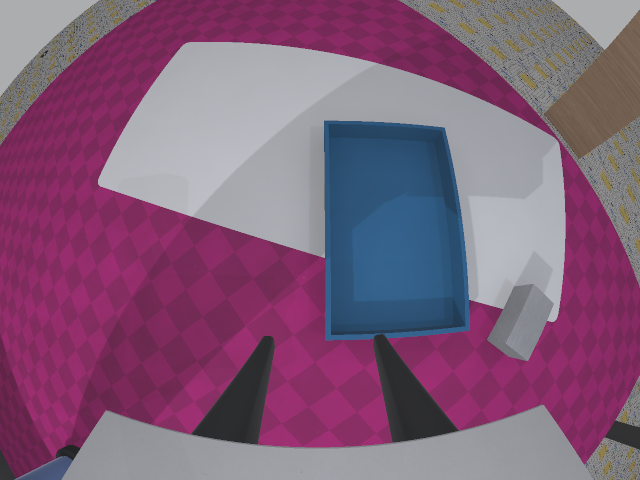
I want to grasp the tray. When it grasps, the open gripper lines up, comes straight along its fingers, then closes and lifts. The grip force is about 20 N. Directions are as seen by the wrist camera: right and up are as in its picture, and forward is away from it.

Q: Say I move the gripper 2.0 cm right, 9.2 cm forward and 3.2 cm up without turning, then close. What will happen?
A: It's held firmly, and lifts cleanly.
